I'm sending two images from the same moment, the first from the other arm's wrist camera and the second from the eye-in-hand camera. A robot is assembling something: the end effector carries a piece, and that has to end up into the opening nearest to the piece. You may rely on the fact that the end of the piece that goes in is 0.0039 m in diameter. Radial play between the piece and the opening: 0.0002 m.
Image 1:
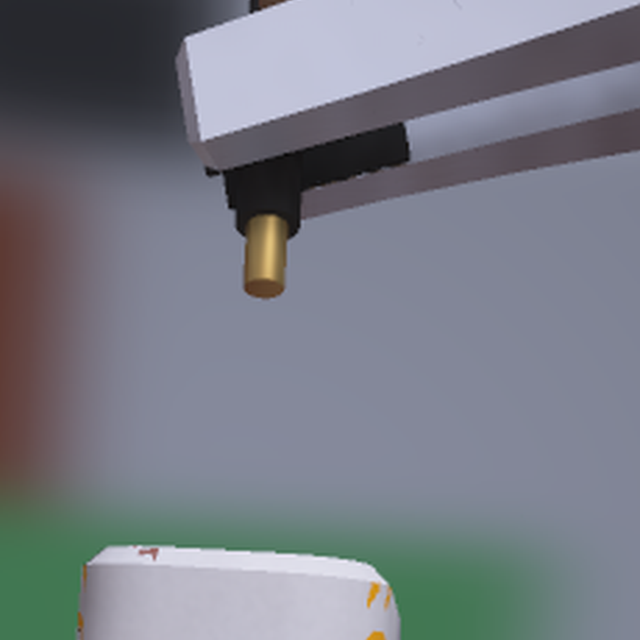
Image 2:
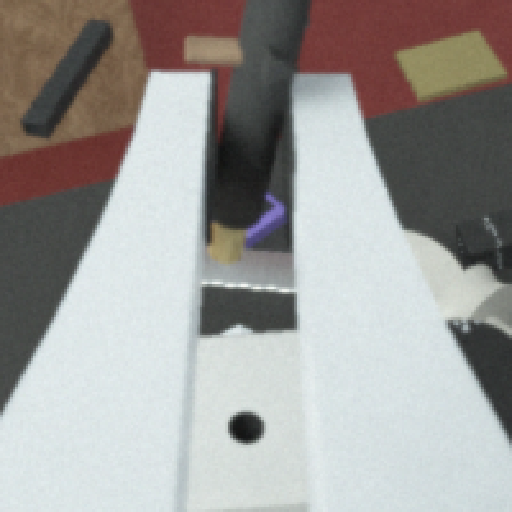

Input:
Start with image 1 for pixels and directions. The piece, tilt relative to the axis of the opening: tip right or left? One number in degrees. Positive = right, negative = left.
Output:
1

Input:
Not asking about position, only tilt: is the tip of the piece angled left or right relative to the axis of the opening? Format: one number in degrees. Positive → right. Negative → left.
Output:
1

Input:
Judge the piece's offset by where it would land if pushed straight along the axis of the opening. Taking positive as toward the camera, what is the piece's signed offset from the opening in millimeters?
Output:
+2 mm

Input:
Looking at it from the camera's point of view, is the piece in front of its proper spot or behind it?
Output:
front

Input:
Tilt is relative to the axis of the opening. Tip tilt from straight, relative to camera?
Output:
9° toward the camera.
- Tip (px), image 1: (263, 289)
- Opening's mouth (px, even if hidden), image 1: (296, 582)
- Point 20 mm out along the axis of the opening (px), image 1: (311, 370)
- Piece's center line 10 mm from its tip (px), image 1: (269, 191)
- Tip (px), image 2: (225, 251)
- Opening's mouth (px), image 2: (246, 427)
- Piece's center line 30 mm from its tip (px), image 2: (272, 32)
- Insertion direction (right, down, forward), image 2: [-0.01, 0.81, 0.59]
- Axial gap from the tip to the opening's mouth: 27 mm
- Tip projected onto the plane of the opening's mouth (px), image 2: (224, 395)
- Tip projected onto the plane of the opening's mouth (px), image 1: (242, 576)
